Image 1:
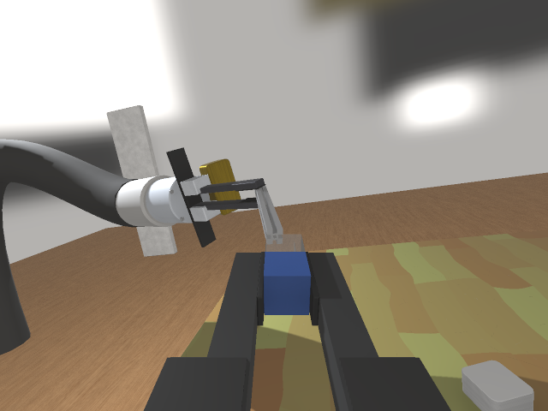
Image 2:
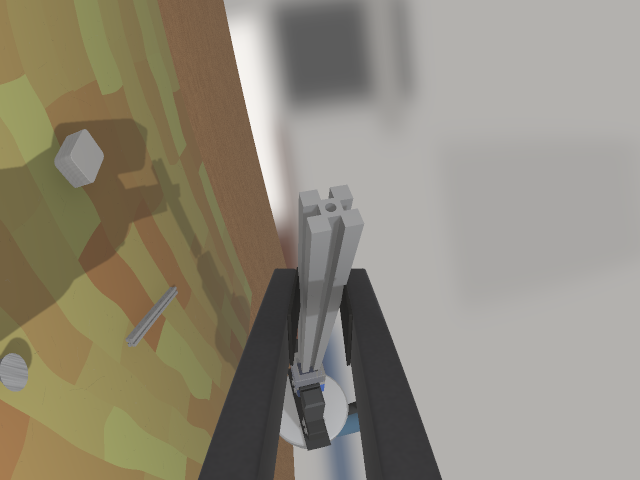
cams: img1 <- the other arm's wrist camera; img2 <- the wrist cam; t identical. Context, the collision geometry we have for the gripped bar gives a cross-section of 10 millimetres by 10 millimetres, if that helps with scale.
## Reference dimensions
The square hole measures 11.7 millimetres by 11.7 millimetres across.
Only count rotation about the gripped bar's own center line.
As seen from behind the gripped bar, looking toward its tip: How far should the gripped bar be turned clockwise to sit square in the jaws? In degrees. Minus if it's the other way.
15

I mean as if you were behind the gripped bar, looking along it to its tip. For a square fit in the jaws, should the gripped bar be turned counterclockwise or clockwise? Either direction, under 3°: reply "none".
clockwise

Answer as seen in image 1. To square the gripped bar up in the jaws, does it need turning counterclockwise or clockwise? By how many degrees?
counterclockwise, 15°
